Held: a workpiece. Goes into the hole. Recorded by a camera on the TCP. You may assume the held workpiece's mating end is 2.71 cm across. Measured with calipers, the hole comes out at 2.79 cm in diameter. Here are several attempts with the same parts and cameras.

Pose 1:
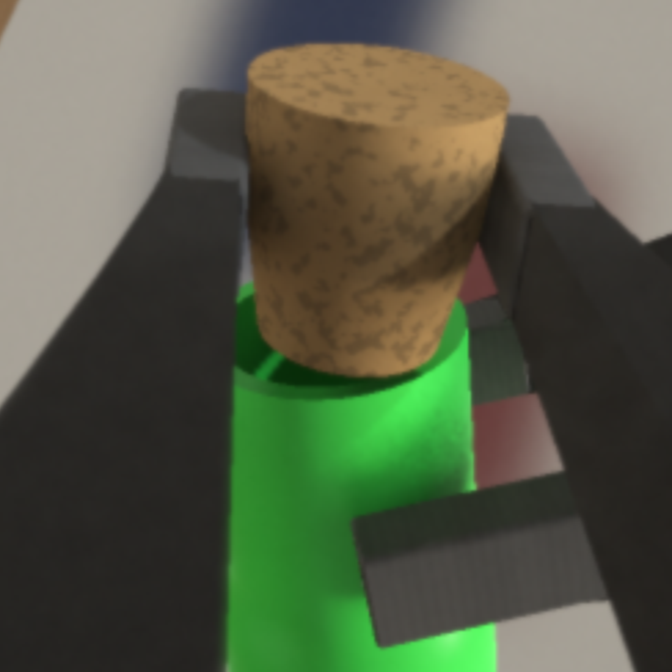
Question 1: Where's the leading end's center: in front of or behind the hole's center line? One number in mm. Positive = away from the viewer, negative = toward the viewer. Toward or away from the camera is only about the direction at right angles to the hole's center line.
-5

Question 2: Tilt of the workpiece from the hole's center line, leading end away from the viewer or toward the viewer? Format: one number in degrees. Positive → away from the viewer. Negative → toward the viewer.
0

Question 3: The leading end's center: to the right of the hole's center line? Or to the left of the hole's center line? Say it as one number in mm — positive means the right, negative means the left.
2

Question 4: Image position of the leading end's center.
(348, 327)

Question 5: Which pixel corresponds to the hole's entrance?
(331, 324)

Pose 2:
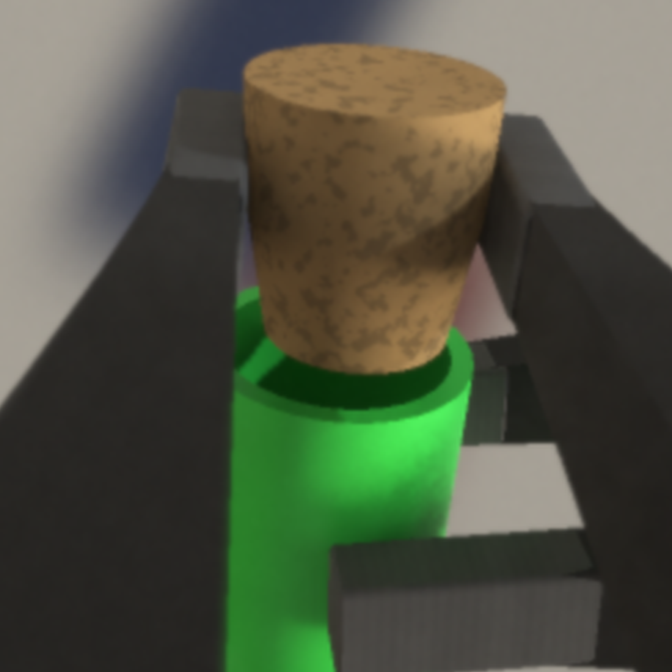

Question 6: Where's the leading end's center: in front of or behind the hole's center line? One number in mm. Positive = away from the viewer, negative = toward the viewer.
-1

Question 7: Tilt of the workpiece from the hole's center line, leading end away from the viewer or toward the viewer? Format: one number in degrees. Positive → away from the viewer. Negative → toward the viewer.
-1

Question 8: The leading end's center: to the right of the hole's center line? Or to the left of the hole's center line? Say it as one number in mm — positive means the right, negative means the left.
2

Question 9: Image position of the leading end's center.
(355, 327)

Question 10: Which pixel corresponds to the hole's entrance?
(335, 344)

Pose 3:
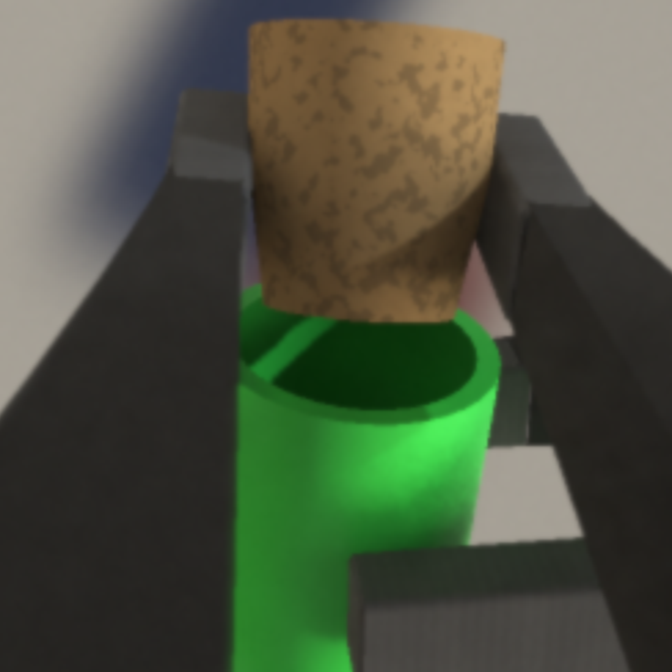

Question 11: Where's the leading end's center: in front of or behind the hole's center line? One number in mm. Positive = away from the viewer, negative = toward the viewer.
0

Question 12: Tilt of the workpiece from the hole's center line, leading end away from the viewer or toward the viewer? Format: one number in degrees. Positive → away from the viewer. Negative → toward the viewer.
-21

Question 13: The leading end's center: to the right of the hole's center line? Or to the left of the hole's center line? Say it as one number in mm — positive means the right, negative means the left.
0

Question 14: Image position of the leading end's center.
(358, 309)

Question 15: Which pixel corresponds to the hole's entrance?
(354, 341)

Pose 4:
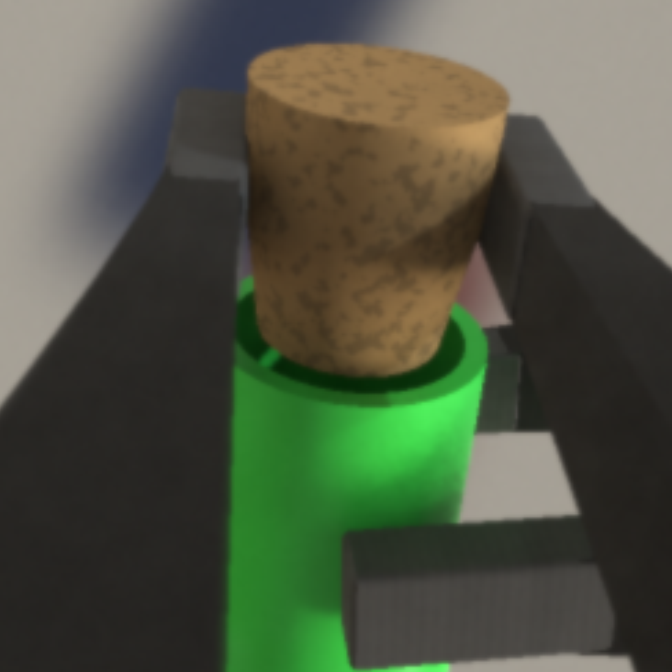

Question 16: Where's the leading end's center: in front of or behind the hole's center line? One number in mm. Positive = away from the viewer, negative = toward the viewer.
0

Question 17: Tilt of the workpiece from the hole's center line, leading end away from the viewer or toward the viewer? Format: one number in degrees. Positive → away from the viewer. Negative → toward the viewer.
0

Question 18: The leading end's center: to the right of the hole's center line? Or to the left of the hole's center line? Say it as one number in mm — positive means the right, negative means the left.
0

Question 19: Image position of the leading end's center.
(348, 327)

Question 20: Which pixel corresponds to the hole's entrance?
(348, 328)

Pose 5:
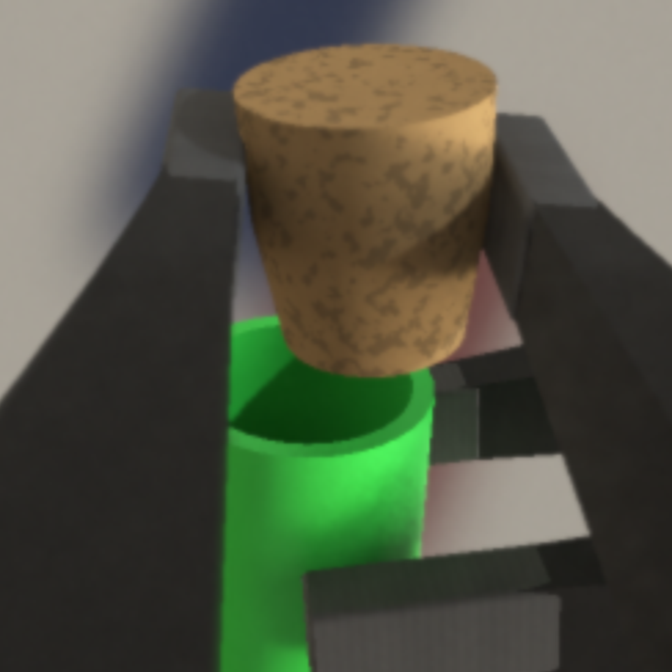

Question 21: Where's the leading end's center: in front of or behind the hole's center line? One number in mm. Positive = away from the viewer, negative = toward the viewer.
-6

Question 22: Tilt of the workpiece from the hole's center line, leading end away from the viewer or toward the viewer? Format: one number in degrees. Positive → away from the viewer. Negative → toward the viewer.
1

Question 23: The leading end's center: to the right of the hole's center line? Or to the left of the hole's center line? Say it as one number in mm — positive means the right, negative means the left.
8

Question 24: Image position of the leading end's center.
(373, 327)

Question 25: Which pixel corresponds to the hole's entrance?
(302, 379)

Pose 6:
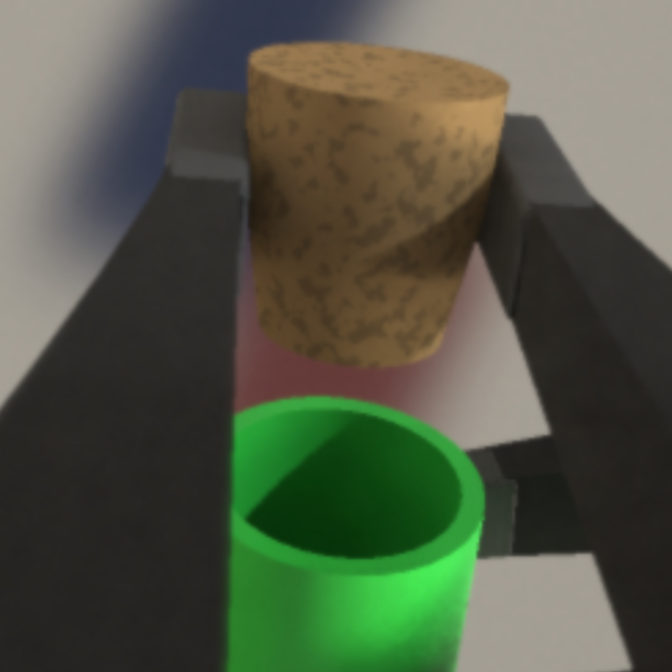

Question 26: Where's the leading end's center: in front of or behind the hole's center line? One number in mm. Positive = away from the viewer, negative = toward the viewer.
9

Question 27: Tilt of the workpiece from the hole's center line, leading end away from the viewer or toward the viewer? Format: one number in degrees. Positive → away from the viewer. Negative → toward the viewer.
-5

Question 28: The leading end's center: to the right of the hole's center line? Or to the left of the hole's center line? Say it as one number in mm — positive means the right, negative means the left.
-1

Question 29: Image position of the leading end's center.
(349, 325)

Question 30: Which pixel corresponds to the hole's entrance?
(340, 476)

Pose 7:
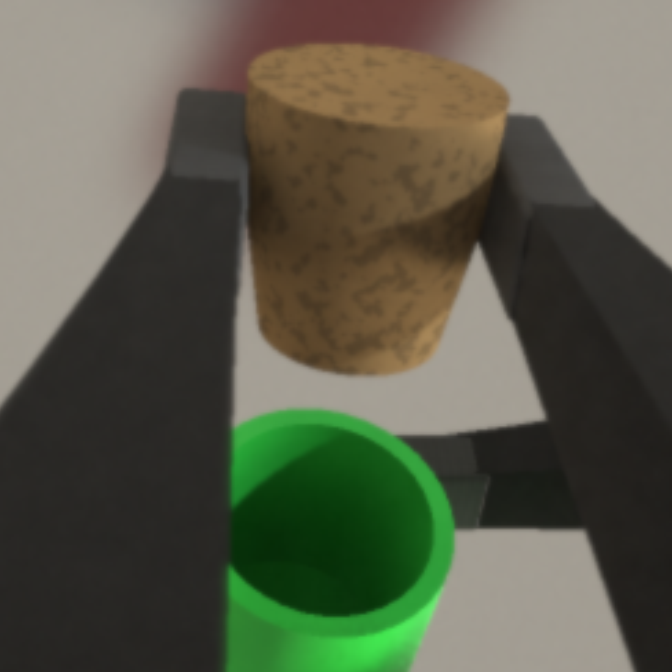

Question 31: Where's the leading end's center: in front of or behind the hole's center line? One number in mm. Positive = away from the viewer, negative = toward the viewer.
9

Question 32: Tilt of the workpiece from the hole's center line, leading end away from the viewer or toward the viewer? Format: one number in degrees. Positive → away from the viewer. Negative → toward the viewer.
-15

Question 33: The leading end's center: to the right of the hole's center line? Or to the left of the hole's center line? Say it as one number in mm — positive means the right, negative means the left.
-3

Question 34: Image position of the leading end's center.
(348, 327)

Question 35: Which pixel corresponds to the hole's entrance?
(323, 513)

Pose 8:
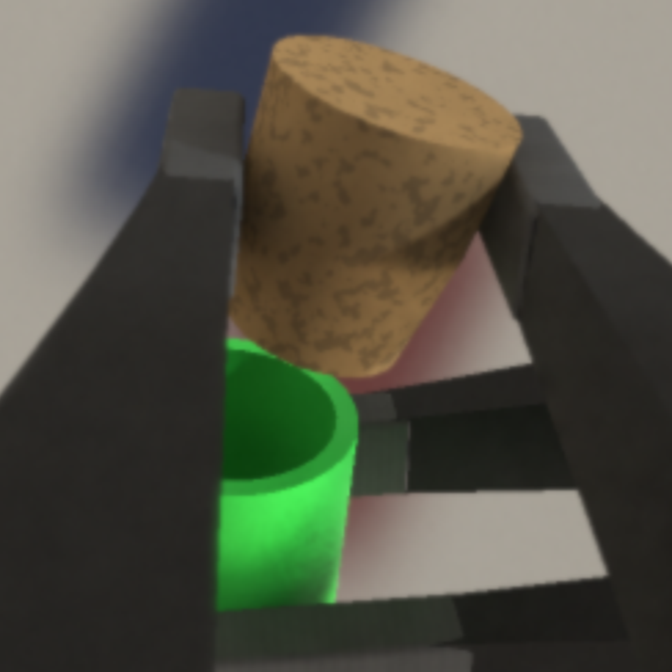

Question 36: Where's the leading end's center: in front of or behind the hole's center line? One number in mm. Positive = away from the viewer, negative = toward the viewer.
1

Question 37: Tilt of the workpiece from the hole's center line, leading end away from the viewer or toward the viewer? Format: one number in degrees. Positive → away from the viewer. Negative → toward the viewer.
0

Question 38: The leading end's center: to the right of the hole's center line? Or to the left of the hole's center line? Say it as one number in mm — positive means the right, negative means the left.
10

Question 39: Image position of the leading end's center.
(312, 322)

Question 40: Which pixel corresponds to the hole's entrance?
(222, 408)
